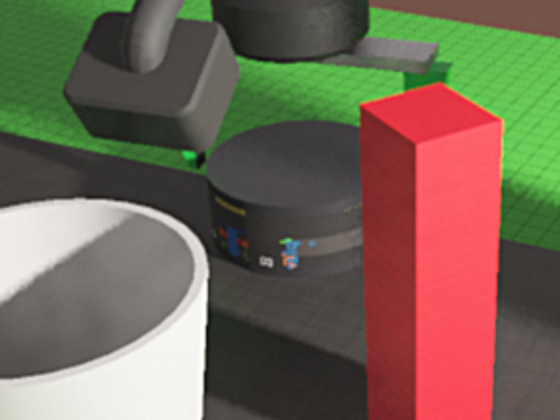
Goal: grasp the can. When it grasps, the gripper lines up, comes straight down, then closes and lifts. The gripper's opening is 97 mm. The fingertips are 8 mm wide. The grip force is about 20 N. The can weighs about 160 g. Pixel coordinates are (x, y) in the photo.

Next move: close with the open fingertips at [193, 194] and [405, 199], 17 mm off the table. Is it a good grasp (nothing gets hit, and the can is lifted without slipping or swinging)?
Yes.
